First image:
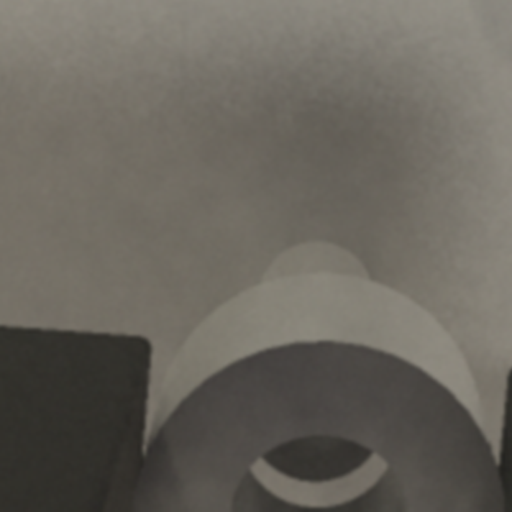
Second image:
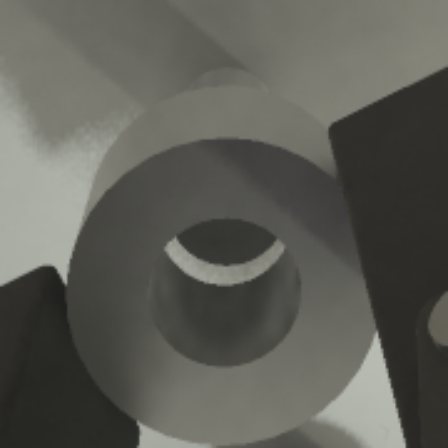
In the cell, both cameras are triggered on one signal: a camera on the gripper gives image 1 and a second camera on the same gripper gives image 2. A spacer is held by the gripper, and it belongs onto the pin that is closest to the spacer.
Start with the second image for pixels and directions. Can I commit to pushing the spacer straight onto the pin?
Yes. It's lined up and straight, so guide it straight on.
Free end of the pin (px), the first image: (316, 413)
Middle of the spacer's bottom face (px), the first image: (318, 430)
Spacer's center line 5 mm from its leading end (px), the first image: (319, 471)
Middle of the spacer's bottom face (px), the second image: (225, 220)
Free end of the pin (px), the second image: (227, 207)
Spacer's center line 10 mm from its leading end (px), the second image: (225, 288)
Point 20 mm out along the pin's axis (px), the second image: (227, 357)
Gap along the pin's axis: 2 mm
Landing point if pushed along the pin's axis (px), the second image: (225, 207)
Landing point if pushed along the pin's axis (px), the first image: (318, 415)
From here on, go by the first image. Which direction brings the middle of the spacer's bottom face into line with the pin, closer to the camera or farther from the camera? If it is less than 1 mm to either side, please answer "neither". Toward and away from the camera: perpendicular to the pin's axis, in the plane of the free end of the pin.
neither
